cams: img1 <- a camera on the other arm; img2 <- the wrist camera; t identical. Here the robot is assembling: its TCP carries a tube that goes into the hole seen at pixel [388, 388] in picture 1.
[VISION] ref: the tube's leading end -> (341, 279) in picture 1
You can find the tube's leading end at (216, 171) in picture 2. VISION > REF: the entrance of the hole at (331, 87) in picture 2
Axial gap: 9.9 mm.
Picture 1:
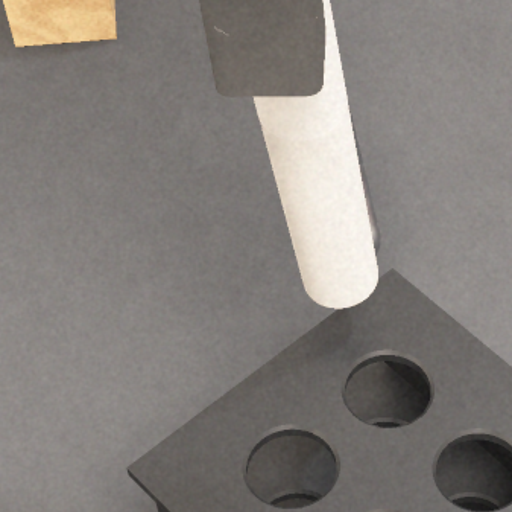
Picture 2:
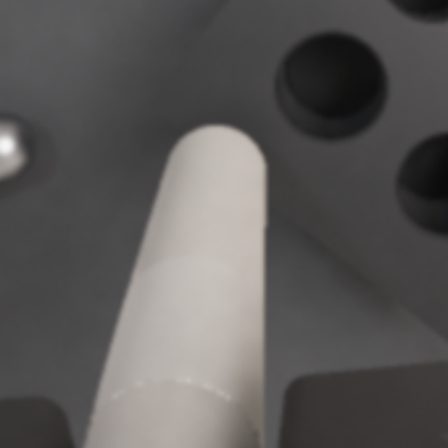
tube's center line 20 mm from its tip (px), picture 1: (326, 213)
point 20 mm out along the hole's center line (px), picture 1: (390, 323)
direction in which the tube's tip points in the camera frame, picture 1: [0.06, 0.50, 0.86]
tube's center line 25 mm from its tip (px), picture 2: (205, 237)
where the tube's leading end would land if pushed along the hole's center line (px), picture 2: (225, 158)
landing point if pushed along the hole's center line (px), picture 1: (342, 312)
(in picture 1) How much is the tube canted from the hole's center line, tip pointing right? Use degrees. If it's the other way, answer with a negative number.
7
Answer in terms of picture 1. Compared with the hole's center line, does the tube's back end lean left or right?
left
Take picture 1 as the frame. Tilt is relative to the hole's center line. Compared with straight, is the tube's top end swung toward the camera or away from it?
The top end is swung toward the camera.
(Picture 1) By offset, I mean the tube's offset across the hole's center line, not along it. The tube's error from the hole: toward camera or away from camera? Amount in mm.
Away from camera, 17.0 mm.
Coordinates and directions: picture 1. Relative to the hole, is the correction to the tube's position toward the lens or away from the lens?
Toward the lens
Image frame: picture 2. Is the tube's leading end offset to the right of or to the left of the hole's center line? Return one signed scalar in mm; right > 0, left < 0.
-16.0
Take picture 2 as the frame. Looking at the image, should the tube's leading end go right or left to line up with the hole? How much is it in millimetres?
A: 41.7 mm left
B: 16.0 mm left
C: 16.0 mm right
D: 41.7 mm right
C
